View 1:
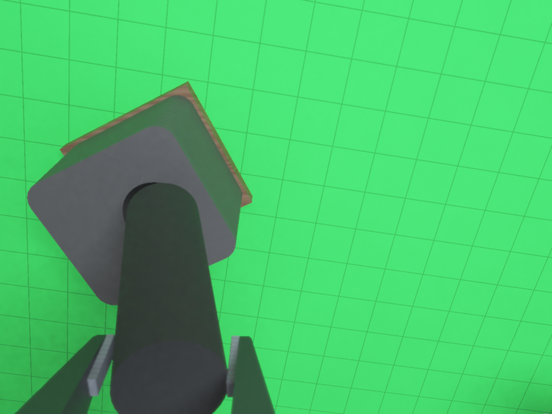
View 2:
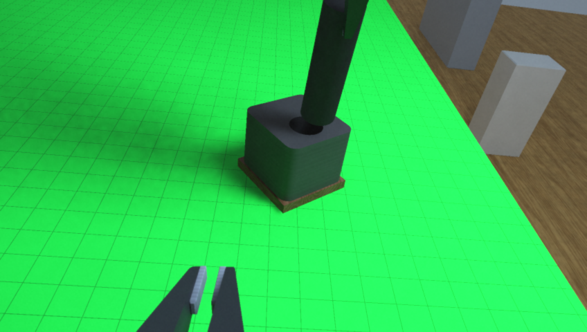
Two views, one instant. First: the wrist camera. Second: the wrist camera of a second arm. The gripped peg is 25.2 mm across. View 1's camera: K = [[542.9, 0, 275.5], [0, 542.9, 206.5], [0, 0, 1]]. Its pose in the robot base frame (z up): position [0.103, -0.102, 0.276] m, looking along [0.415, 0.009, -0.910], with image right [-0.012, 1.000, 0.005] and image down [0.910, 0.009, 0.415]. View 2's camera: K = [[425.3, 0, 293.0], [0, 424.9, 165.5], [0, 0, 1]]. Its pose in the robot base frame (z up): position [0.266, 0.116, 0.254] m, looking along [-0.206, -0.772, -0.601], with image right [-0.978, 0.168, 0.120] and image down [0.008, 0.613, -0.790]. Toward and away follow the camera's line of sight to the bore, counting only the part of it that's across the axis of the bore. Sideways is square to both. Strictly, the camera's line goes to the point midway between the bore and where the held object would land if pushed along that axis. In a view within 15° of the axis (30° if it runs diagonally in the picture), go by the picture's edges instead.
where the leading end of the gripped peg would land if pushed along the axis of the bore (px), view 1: (169, 200)
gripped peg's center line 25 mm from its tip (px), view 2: (324, 86)
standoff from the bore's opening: 14 mm
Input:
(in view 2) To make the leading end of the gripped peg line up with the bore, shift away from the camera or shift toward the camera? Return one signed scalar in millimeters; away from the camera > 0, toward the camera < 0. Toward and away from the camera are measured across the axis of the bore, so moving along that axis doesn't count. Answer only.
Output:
4
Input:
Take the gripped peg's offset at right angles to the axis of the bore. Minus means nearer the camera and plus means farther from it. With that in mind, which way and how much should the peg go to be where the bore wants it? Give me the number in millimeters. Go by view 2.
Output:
+4 mm
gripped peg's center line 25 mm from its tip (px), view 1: (164, 250)
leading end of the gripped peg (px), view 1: (163, 215)
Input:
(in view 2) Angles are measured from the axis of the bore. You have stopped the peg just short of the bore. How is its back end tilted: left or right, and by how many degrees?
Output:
Right, 3°
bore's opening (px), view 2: (306, 125)
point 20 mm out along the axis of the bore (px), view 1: (145, 237)
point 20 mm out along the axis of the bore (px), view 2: (310, 101)
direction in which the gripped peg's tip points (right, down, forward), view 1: [-0.20, -0.42, 0.88]
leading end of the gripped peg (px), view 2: (317, 113)
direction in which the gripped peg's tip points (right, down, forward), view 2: [-0.14, 0.65, 0.74]
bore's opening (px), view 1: (156, 213)
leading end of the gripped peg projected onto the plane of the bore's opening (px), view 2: (314, 129)
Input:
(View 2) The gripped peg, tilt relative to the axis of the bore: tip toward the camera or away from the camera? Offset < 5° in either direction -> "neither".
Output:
away
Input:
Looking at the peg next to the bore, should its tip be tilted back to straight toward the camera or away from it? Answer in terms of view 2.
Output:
Its tip should be tilted back toward the camera.
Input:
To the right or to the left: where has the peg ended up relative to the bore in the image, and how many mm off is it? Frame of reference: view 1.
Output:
To the right, 3 mm
